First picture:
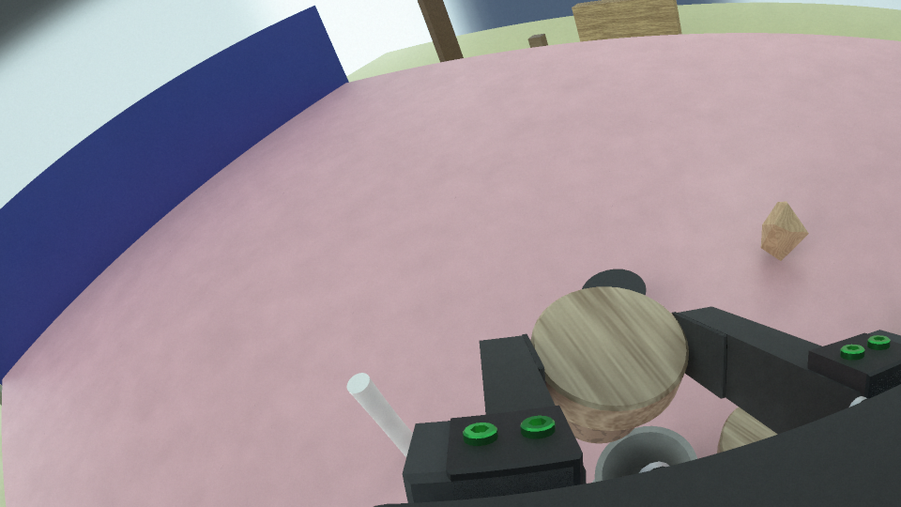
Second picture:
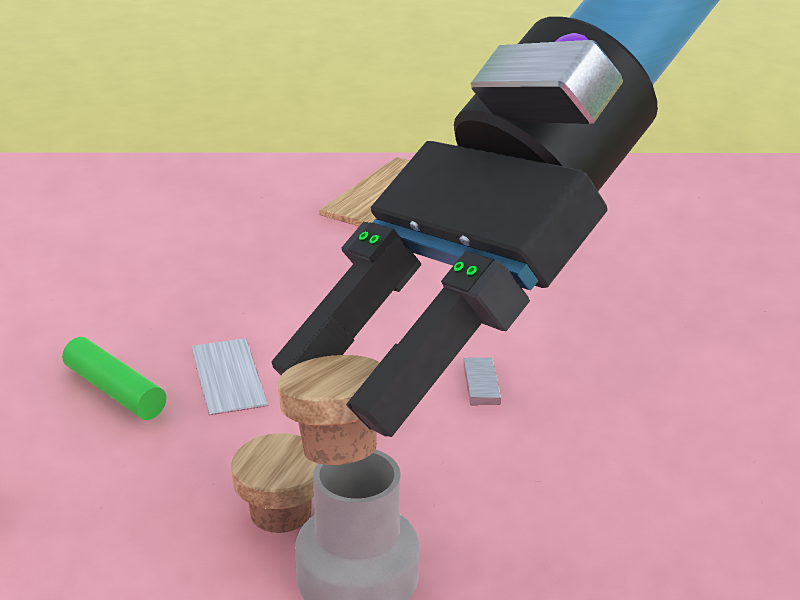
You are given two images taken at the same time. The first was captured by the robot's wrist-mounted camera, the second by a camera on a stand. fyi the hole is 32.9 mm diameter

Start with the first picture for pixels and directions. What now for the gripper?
Tilt the held object's back end 12.8 deg to the left, pivoting on its leading end. Shift the held object 14 mm to the right and 14 mm toward the viewer. Then slide it straight in.
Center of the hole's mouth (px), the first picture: [646, 471]
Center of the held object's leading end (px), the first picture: [597, 403]
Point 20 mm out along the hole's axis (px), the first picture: [646, 447]
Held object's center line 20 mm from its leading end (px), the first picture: [605, 367]
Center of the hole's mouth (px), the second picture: [356, 473]
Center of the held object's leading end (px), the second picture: [340, 447]
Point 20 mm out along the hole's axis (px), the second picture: [356, 437]
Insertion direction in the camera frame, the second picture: [-0.01, 0.86, 0.51]
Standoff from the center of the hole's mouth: 29 mm
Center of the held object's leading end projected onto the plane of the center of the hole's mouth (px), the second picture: [341, 502]
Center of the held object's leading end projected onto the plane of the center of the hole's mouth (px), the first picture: [605, 443]
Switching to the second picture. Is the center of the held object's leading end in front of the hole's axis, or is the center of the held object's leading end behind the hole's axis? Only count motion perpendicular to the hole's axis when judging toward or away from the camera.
In front
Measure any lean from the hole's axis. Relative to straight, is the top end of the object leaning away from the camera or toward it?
It leans 11.8 degrees away from the camera.
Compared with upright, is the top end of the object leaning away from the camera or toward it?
away
